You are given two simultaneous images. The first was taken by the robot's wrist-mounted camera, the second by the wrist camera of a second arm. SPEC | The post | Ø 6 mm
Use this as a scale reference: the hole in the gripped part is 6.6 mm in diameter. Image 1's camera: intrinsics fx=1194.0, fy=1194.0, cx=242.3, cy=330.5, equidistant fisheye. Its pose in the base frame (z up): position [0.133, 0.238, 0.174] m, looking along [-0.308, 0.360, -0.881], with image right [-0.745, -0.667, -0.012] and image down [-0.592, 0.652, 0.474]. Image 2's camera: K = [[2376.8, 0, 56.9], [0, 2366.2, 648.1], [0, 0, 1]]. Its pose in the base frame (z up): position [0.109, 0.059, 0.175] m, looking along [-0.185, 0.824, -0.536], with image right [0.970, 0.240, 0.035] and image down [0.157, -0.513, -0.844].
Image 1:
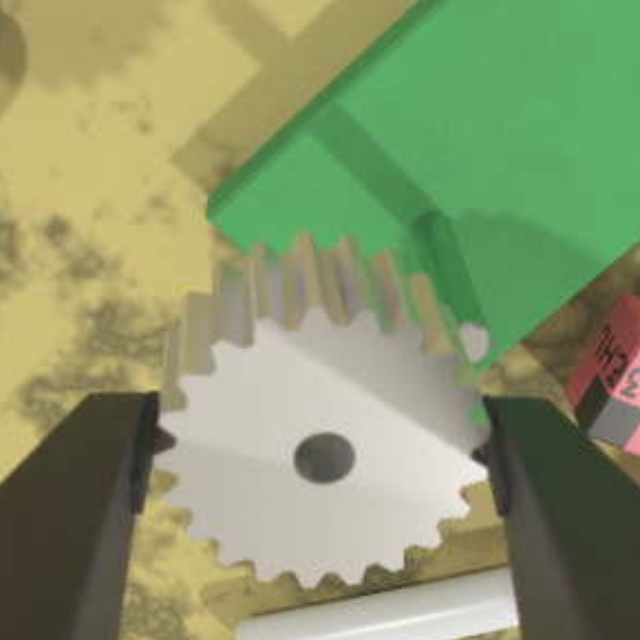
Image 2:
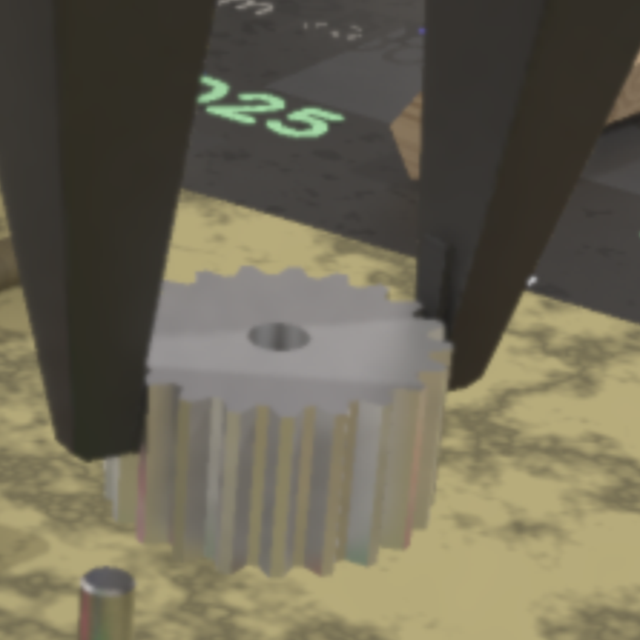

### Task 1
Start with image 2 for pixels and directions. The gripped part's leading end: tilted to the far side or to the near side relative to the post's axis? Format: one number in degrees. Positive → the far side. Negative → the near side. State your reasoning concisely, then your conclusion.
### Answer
If it were straight, the gripped part would be seen about 62° from end-on
It's seen about 60° from end-on
Its tail end leans 62 - 60 = 2° to the near side, so its leading end points to the far side
=> 2
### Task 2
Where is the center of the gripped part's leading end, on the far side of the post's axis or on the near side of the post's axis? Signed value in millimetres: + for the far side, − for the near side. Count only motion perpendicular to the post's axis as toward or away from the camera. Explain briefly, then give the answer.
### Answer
Image 2: leading end at (268, 492), post at (108, 578)
Image 1: leading end at (312, 369), post at (468, 345)
Let g be the gap along the axis, d the offset away from image 2's camera, and s the offset to the right in image 2
s ≈ 16.5 mm
In image 2 it looks 10.2 mm out along the axis: 0.86 g + 0.51 d - 0.02 s = 10.2
In image 1 it looks -18.5 mm across the axis (right is positive): -0.8 d - 0.6 s = -18.5
Solving: g = 5.9 mm, d = 10.7 mm
=> 10.7
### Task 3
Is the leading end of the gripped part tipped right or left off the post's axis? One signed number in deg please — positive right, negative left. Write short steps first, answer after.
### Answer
Leading end at (268, 492)
10 mm back along its center line: (273, 411)
If it were straight, that would be at (276, 410)
The difference has a component of 2.2 px left
At about 9.45 px/mm, that's 2.2 / 9.45 = 0.2 mm
Its tail end leans asin(0.2 / 10) = 1° that way, so its leading end points right
=> 1
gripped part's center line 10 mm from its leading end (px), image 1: (318, 414)
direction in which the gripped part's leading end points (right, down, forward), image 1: [-0.02, -0.47, 0.88]
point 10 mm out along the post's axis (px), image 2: (112, 496)
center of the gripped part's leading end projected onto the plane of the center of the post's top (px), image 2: (263, 539)
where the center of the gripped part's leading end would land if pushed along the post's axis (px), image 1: (310, 345)
